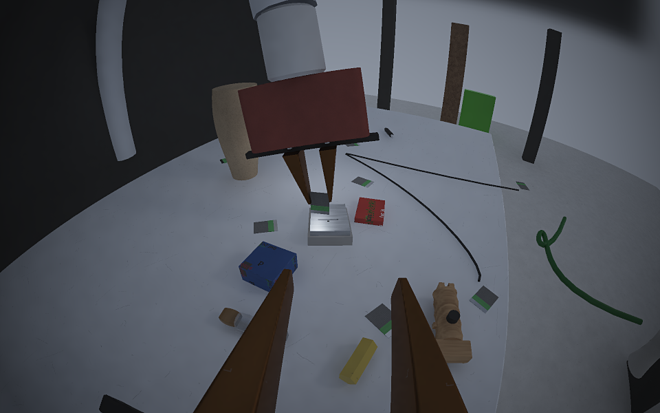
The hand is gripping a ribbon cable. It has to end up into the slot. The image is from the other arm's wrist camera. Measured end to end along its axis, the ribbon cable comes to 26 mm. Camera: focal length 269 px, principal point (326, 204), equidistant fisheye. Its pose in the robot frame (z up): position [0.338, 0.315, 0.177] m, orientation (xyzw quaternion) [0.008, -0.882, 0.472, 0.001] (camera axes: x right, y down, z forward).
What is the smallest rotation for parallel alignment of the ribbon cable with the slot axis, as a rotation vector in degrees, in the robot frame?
[10, 0, 0]
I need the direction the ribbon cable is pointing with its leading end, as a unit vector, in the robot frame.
[-0.01, -0.03, -1.00]
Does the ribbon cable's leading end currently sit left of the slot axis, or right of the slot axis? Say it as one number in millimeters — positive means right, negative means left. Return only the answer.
-8.3
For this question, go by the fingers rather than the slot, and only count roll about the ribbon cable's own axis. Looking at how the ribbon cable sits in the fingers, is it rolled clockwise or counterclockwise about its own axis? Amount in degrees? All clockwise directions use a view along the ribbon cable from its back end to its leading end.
6.6 degrees clockwise
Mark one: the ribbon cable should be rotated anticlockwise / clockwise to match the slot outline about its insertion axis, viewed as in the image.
anticlockwise
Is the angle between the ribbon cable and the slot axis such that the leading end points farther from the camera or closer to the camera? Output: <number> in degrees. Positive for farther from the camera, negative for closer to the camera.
10.3
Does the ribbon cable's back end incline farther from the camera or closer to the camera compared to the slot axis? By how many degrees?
10.3 degrees closer
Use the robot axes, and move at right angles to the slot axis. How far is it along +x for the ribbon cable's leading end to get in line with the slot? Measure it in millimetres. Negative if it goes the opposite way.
-8.4
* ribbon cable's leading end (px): (320, 213)
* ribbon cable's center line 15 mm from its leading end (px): (319, 201)
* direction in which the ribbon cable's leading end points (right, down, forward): [0.00, 0.82, 0.58]
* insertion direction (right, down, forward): [-0.01, 0.91, 0.42]
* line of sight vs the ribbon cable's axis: 52.8 degrees
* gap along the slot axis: 3.9 mm
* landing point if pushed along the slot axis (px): (320, 217)
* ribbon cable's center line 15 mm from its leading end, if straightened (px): (319, 200)
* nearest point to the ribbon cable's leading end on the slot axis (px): (328, 216)
